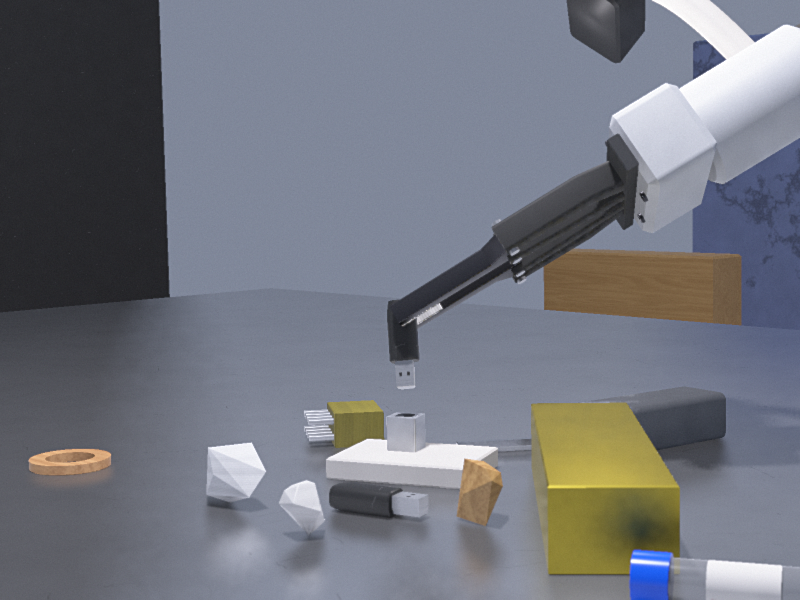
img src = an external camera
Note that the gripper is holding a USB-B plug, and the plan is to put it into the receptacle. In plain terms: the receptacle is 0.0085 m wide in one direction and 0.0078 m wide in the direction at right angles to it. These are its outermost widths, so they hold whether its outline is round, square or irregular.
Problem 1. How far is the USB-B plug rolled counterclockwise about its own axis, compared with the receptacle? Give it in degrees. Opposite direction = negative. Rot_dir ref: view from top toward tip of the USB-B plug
14.4
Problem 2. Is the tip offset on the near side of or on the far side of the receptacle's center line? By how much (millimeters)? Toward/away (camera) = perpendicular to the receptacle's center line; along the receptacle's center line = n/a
Unclear from this view: probably between 5 mm to the near side and 5 mm to the far side. A closer look or another angle would help.
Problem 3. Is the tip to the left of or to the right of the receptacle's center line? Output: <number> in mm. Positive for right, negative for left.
1
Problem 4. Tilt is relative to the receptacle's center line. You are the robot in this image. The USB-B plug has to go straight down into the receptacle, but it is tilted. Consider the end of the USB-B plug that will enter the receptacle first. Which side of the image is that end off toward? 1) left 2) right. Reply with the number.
2
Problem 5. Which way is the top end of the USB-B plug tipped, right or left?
It's tipped left.
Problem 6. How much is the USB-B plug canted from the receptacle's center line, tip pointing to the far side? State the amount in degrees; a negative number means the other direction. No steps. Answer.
-18.3
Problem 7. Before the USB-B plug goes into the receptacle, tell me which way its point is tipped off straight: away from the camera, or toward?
Toward
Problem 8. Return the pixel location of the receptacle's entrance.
(405,415)
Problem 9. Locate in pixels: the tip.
(406,387)
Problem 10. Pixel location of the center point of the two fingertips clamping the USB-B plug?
(398,320)
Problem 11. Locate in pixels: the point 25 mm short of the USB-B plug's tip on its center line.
(402,333)
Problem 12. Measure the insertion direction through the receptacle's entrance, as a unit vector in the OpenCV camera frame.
[0.02, 1.00, 0.09]
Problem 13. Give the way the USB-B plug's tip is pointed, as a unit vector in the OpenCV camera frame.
[0.07, 0.97, -0.22]
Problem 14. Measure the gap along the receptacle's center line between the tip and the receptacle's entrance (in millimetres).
13 mm
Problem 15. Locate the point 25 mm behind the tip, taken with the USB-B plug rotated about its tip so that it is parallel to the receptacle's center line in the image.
(405,332)
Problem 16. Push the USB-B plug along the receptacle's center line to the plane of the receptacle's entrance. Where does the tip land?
(407,415)
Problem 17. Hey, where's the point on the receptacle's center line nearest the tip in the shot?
(405,387)
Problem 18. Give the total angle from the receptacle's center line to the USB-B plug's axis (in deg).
18.5°
